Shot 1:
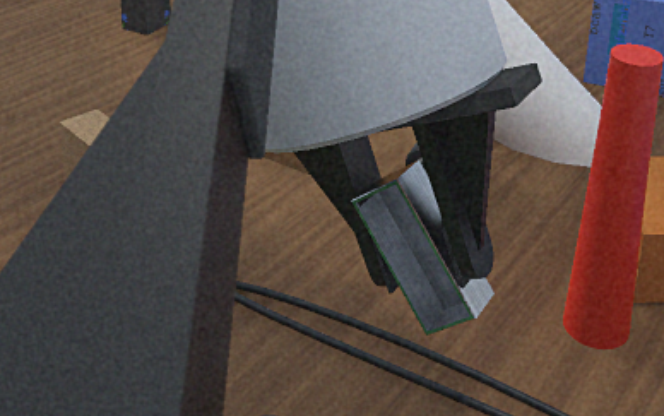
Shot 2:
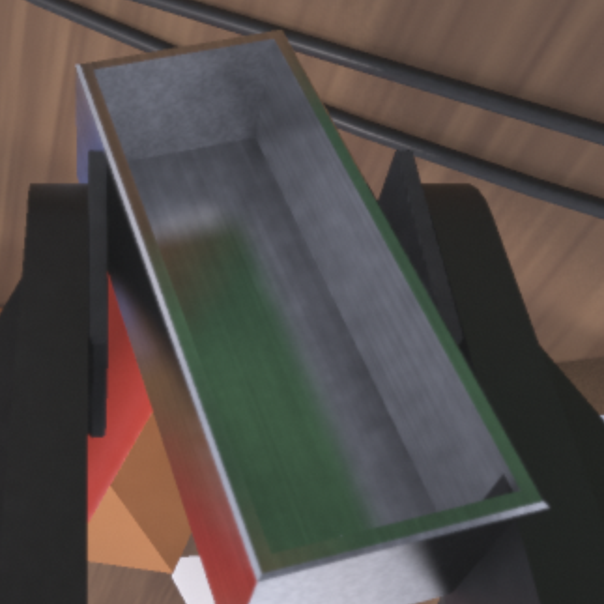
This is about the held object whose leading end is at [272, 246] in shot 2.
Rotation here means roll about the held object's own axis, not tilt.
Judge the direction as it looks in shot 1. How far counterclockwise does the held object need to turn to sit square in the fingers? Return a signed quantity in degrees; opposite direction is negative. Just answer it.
-14
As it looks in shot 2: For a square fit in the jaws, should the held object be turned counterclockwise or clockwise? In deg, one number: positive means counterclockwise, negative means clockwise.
-14
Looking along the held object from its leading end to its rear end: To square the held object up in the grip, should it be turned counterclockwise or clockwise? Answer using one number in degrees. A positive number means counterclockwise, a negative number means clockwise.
-14
